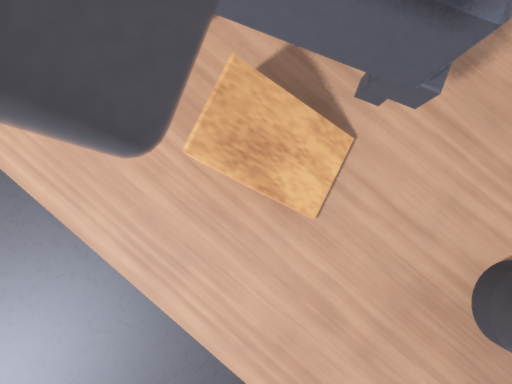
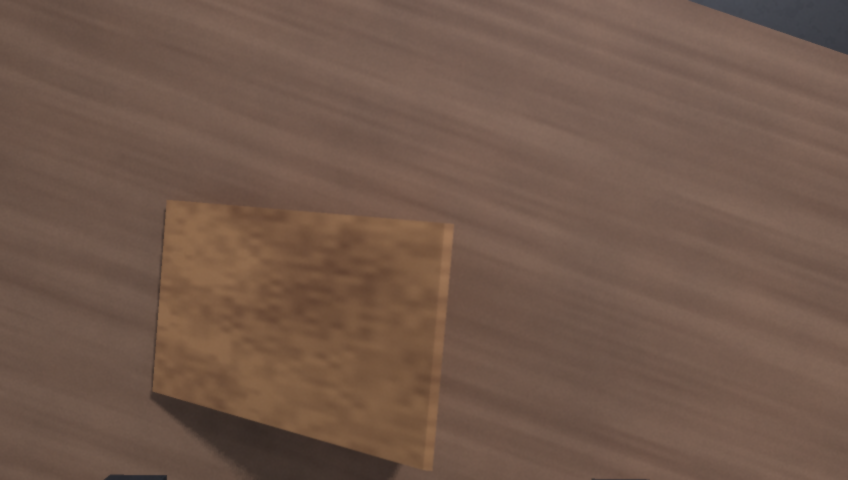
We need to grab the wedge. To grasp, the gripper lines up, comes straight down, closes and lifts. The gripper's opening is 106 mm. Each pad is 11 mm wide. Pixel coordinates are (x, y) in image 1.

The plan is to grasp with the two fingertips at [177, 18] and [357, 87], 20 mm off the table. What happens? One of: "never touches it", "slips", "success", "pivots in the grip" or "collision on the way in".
never touches it
